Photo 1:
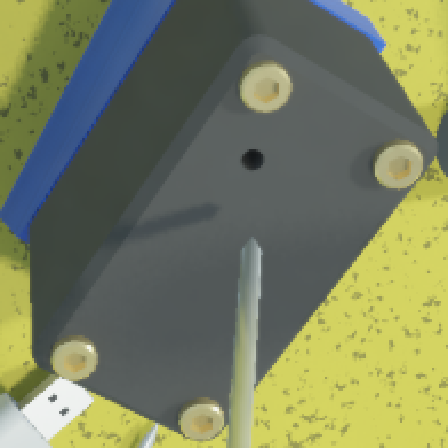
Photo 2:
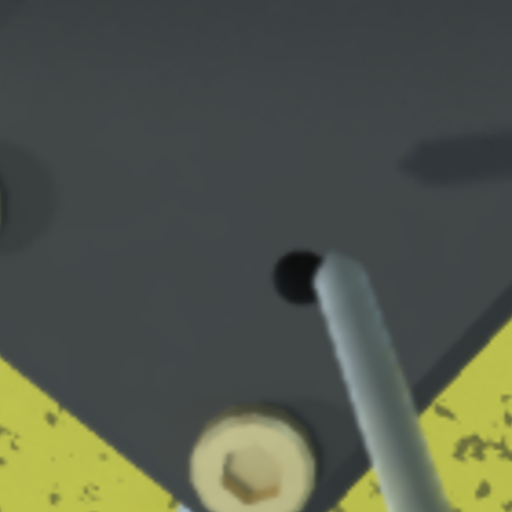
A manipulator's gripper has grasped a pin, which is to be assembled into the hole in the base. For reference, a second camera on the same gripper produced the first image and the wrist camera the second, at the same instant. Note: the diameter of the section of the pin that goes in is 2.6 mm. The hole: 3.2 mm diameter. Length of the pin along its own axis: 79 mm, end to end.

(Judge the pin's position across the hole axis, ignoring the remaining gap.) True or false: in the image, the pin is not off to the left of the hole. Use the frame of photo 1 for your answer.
False
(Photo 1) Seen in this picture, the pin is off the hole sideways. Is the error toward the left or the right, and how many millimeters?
Toward the left, 3.4 mm
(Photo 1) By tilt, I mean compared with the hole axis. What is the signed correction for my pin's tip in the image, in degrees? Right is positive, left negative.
-10°
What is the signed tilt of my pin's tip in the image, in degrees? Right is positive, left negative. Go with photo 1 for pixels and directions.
10°
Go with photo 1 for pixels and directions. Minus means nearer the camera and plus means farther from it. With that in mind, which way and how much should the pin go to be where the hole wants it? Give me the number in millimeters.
-5.0 mm
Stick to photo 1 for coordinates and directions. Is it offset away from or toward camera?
Away
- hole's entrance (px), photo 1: [252, 160]
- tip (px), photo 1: [252, 238]
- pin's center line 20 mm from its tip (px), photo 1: [246, 318]
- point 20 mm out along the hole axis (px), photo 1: [277, 228]
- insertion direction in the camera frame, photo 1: [-0.07, -0.49, 0.87]
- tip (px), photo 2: [332, 254]
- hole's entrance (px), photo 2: [302, 277]
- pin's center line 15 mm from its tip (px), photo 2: [370, 367]
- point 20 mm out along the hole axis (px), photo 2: [273, 415]
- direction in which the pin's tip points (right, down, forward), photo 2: [-0.10, -0.31, 0.95]
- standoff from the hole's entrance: 11.7 mm
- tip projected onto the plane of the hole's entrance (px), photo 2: [345, 182]
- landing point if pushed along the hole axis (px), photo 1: [239, 198]
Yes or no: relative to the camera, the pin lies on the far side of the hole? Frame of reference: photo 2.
No
